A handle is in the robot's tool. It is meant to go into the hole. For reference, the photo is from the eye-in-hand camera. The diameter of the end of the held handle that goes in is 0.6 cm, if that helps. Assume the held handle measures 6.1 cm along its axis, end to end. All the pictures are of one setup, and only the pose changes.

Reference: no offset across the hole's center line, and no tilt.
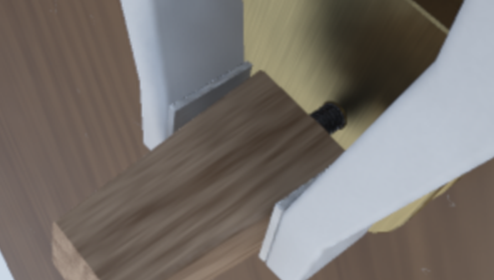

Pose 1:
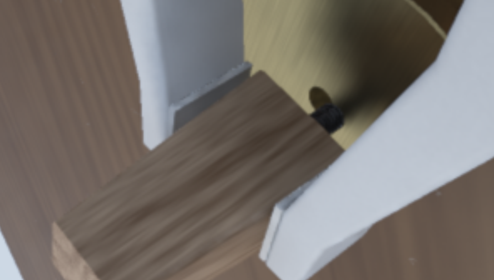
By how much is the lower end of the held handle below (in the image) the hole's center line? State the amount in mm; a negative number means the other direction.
3.9

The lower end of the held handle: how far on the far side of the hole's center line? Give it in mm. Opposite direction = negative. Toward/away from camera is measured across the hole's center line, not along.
-1.3

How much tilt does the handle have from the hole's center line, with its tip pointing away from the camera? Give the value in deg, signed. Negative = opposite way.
1
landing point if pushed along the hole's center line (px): (334, 115)

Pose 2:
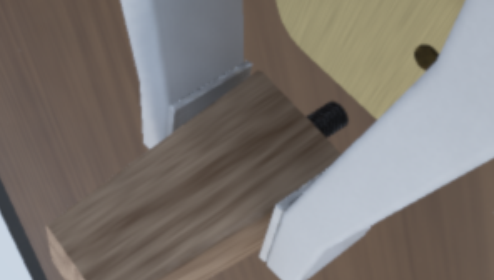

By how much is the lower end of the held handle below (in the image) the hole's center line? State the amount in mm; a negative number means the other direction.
-0.7

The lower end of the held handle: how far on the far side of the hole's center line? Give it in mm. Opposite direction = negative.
-2.4

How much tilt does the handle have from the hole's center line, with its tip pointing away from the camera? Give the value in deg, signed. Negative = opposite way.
-5
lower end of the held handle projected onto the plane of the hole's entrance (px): (432, 50)
